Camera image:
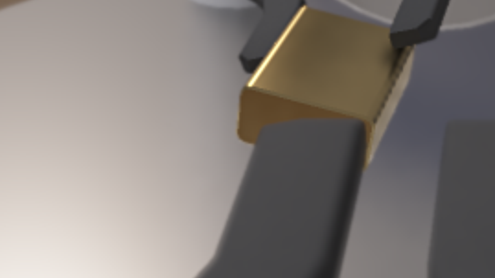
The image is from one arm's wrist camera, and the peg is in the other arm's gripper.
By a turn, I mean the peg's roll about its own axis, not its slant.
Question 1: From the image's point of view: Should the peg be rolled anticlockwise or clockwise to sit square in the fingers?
anticlockwise
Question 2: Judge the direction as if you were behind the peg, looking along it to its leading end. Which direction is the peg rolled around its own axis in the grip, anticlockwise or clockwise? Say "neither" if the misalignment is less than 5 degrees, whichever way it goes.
anticlockwise
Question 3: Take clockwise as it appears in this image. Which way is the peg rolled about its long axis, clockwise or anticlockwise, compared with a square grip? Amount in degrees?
27 degrees clockwise
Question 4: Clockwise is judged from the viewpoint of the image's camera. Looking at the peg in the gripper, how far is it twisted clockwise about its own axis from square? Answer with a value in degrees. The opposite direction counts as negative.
27
